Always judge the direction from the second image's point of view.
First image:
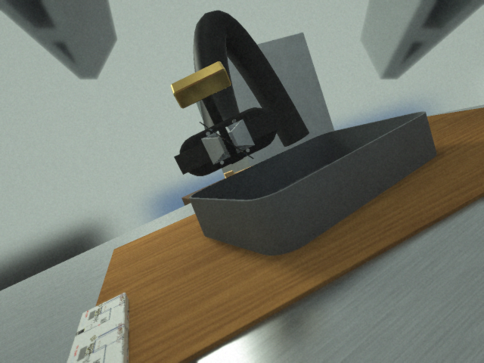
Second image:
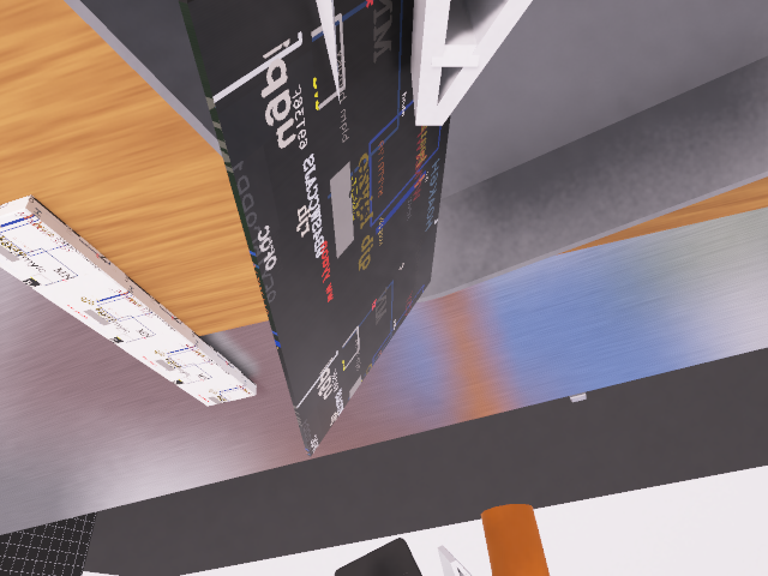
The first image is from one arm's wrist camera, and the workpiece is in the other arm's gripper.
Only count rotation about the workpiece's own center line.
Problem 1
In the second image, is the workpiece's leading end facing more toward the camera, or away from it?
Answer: away
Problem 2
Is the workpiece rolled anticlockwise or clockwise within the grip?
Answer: clockwise
